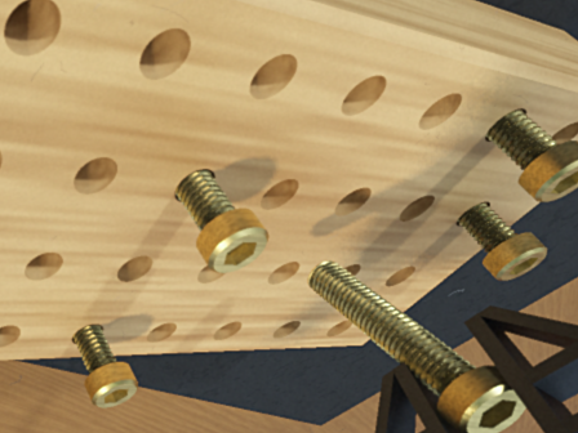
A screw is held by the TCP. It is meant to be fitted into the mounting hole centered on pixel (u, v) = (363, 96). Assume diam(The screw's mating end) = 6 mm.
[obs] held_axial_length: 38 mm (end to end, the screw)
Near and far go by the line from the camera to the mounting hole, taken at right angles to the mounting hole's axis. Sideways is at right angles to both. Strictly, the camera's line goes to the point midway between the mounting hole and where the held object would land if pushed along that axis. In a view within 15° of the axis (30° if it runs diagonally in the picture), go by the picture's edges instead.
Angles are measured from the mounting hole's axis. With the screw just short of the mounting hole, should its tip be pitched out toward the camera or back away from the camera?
Out toward the camera

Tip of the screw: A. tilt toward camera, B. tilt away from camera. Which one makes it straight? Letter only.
A

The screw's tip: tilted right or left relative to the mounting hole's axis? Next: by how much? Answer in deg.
Left, 12°

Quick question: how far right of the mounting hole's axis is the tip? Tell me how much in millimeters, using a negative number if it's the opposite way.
-20

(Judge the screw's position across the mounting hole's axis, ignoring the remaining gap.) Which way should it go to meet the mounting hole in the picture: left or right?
Right

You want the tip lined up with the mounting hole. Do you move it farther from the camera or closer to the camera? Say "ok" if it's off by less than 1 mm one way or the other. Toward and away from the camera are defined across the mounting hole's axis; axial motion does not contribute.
Closer

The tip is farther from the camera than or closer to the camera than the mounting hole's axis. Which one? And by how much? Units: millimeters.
Farther, 20 mm
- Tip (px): (322,274)
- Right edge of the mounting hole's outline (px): (385,78)
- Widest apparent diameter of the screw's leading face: 36 px
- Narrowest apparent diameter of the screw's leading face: 23 px
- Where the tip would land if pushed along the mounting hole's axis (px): (290,231)
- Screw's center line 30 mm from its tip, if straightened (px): (430,419)
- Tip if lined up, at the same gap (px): (409,142)
